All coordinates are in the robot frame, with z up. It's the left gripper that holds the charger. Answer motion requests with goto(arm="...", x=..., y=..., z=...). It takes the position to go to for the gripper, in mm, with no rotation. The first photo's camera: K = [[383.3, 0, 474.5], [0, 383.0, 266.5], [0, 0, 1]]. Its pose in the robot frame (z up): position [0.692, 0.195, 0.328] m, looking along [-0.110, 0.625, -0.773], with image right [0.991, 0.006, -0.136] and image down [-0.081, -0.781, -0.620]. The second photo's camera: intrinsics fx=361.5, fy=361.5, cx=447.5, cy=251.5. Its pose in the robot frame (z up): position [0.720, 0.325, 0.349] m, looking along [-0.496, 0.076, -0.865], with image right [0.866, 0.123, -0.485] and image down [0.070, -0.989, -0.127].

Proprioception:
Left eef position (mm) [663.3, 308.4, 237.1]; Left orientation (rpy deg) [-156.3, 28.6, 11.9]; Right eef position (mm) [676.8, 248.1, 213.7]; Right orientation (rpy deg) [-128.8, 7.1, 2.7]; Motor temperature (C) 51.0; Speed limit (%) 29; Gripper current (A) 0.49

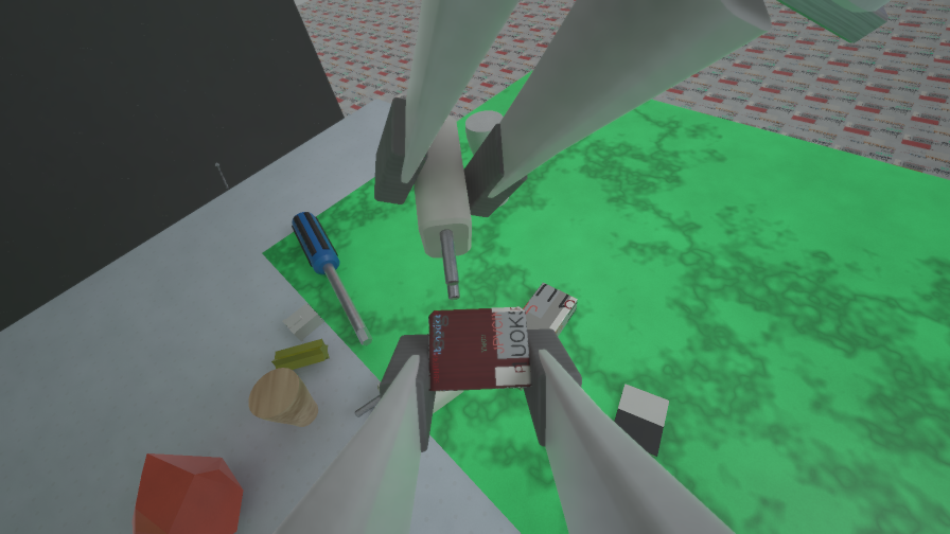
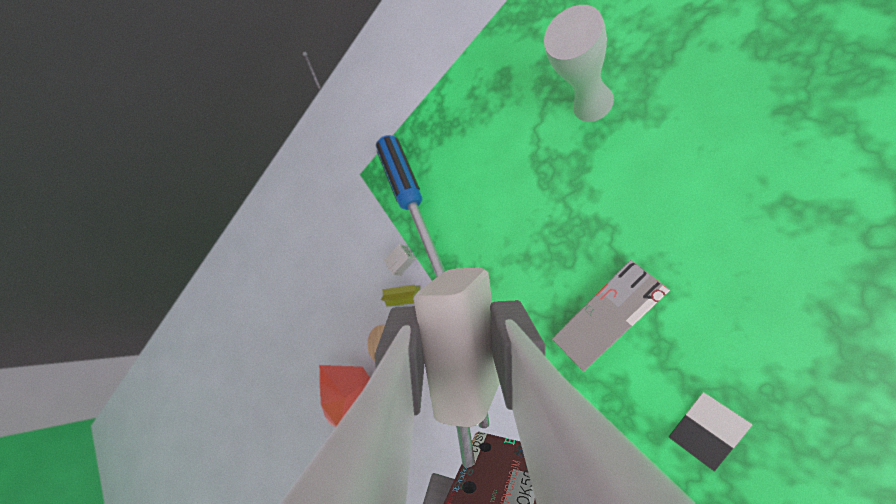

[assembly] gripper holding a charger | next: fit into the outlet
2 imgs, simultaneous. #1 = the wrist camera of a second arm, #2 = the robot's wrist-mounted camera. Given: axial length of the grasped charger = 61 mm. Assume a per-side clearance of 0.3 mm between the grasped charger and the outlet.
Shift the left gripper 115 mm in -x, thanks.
goto(arm="left", x=548.3, y=308.4, z=237.1)
